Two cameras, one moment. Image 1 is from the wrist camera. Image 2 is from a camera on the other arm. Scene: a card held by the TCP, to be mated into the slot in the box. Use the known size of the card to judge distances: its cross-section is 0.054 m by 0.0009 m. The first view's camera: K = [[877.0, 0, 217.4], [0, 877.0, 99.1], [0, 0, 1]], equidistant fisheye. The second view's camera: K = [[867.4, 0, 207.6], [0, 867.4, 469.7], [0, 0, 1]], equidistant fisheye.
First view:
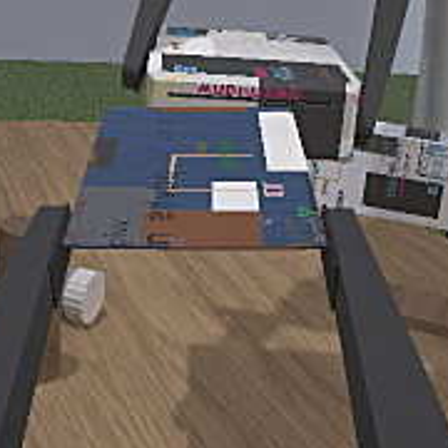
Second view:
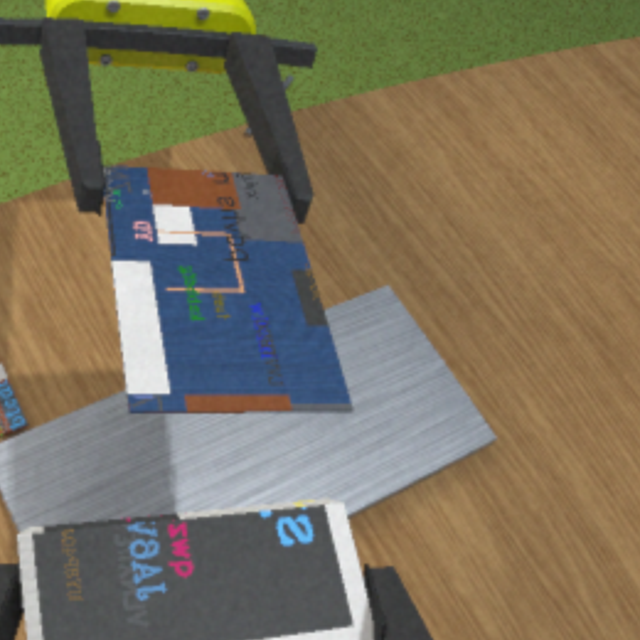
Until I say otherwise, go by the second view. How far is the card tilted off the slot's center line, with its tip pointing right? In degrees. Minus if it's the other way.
-1

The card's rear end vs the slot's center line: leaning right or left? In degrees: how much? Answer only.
Right, 1°

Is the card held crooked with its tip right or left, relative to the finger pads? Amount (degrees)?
0°

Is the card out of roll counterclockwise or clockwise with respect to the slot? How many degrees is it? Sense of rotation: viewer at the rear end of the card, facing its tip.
Counterclockwise, 4°

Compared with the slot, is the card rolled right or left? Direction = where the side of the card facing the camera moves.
Right

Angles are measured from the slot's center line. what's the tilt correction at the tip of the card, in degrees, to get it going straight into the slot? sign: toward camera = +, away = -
-4°

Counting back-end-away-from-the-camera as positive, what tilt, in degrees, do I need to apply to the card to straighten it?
-4 degrees
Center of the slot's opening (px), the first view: (252, 99)
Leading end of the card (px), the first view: (198, 108)
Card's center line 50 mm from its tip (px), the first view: (196, 176)
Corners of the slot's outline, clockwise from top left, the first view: (171, 92), (333, 102), (333, 106), (170, 96)
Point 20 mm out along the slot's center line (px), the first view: (258, 117)
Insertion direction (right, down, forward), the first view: [-0.04, -0.26, 0.96]
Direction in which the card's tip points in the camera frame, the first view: [-0.01, -0.32, 0.95]
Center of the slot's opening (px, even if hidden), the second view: (182, 521)
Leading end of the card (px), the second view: (245, 412)
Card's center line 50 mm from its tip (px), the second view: (212, 257)
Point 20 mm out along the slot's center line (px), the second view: (169, 440)
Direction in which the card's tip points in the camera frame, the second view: [0.15, 0.86, -0.50]
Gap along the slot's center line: 24 mm
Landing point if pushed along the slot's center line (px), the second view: (266, 507)
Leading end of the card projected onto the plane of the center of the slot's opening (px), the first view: (196, 87)

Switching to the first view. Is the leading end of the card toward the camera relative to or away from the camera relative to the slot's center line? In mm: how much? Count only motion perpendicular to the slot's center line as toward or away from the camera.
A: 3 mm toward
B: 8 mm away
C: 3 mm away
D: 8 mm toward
D

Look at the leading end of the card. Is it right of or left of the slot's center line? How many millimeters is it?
Left, 17 mm

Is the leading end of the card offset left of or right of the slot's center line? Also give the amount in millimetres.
Left, 17 mm
